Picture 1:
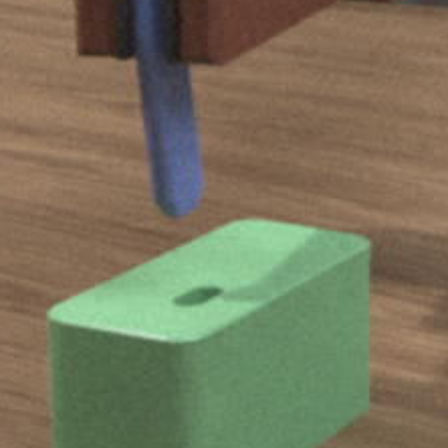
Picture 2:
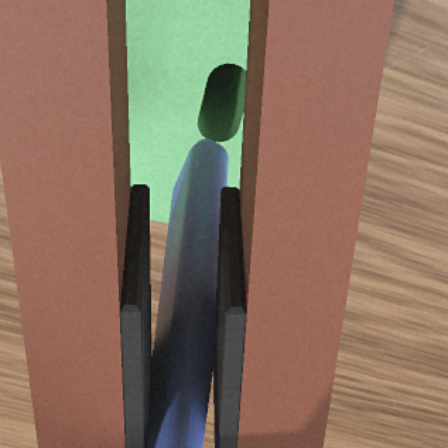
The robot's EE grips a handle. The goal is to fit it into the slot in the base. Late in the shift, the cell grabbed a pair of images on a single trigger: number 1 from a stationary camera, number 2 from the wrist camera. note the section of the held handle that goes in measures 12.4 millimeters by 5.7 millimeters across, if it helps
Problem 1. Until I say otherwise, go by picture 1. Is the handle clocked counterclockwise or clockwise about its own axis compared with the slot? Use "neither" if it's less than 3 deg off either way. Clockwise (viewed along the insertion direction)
clockwise

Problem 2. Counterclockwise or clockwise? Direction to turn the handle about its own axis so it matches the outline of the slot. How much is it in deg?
7.3 deg counterclockwise

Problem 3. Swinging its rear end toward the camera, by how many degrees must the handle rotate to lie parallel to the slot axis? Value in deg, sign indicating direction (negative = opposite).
-4.3

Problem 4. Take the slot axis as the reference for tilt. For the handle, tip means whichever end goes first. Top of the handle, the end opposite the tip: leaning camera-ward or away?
Camera-ward

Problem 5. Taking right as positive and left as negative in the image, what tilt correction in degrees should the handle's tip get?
-5.3°

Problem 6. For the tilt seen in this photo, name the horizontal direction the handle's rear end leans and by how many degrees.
Left, 5.3°

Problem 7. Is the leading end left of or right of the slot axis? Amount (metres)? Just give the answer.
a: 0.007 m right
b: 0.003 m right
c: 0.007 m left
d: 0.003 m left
d

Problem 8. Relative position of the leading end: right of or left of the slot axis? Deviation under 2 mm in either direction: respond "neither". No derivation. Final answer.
left

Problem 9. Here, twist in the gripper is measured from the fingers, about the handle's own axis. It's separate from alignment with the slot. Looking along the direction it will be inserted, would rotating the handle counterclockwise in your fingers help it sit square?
Yes

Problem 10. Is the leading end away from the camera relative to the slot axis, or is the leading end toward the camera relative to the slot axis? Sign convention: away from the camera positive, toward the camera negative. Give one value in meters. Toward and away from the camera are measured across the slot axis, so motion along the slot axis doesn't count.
0.002

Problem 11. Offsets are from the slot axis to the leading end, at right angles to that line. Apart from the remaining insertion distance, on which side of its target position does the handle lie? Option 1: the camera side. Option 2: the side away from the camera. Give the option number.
2
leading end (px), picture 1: (180, 211)
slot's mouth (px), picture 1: (198, 296)
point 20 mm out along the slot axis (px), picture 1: (196, 201)
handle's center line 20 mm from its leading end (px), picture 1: (169, 117)
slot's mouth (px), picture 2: (223, 103)
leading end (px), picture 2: (201, 159)
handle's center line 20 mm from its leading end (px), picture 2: (192, 253)
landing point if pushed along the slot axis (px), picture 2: (201, 101)
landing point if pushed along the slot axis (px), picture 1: (182, 294)

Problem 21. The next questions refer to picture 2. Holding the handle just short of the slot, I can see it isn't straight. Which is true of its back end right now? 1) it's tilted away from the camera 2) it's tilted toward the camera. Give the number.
1

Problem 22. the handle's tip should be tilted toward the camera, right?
no
